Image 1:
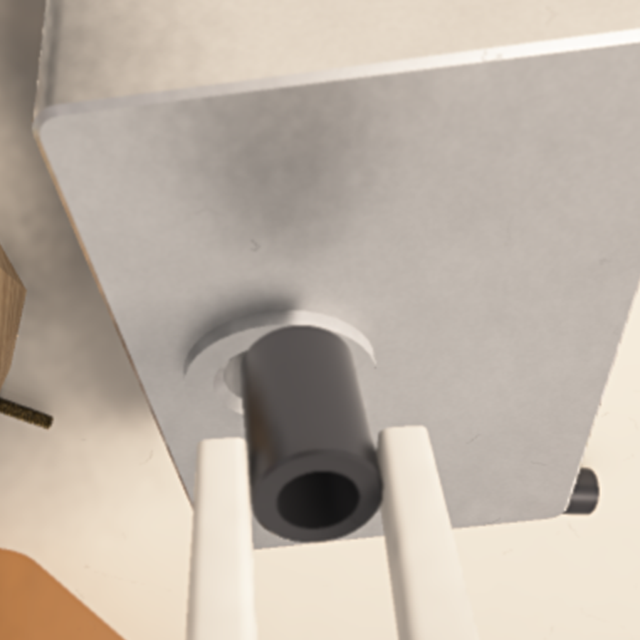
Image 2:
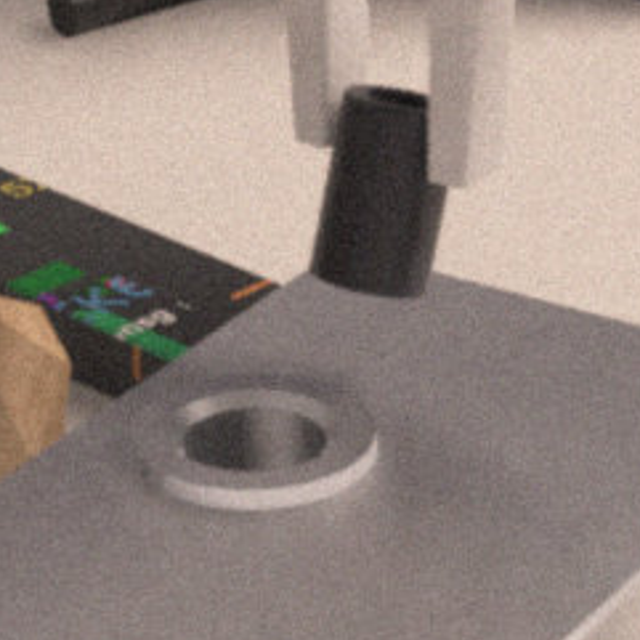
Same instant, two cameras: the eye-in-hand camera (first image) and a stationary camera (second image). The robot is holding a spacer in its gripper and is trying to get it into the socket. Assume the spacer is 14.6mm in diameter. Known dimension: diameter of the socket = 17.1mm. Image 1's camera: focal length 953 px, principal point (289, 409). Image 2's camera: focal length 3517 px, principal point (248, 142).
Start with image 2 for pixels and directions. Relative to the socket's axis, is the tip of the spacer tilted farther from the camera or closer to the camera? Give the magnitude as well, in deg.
12° closer

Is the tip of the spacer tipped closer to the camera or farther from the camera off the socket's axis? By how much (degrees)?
12° closer

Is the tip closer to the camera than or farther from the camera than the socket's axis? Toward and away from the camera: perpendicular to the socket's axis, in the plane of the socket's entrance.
Farther

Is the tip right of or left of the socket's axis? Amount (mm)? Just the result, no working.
13.9 mm right

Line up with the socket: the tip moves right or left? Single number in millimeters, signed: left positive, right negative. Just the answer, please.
13.9

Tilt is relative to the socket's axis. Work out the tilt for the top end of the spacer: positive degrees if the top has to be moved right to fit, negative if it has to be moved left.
-12°

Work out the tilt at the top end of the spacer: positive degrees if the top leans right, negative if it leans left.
+12°
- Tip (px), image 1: (297, 372)
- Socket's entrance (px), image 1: (280, 383)
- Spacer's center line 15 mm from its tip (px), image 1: (310, 453)
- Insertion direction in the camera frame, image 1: [-0.07, -0.84, 0.54]
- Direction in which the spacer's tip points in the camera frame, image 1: [-0.09, -0.65, 0.75]
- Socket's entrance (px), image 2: (253, 429)
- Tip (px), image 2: (368, 280)
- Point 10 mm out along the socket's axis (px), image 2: (252, 353)
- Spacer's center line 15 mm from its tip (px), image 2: (392, 160)
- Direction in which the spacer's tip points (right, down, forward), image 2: [-0.18, 0.96, 0.20]
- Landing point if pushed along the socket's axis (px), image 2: (369, 369)
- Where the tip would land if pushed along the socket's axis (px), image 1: (290, 297)

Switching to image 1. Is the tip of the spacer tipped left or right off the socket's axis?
Left

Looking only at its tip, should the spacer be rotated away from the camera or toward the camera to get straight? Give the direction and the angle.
Toward the camera, 17°

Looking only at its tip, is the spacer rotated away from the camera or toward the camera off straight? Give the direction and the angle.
Away from the camera, 17°
